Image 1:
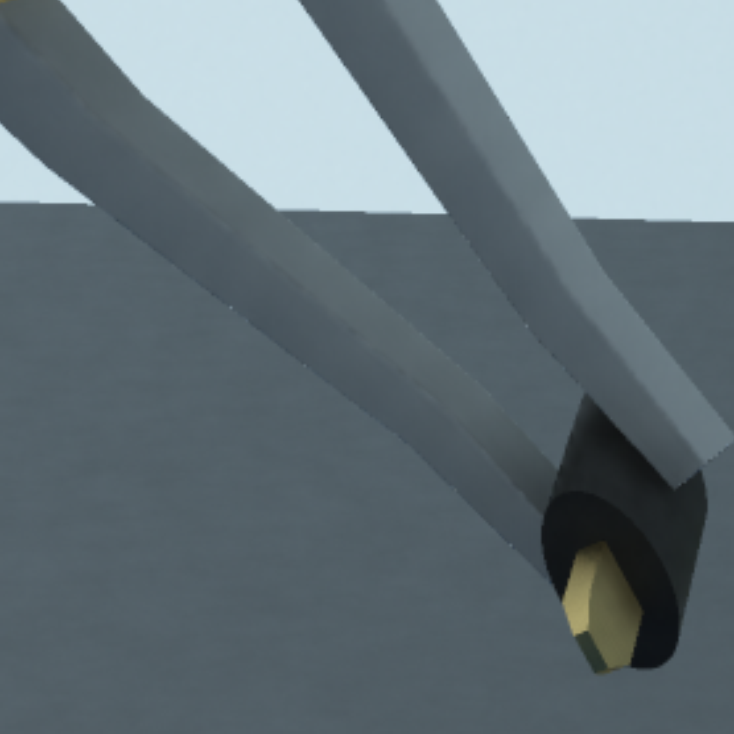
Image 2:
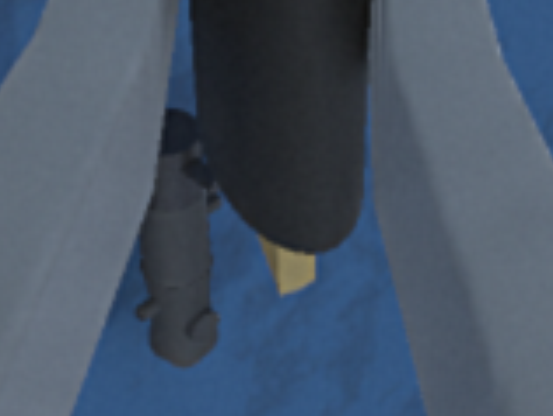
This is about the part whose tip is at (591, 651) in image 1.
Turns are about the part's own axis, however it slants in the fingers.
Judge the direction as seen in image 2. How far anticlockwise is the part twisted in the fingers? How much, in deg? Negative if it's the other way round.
20
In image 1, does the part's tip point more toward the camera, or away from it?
toward
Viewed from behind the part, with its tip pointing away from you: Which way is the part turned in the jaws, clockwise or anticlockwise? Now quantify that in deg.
anticlockwise, 20°
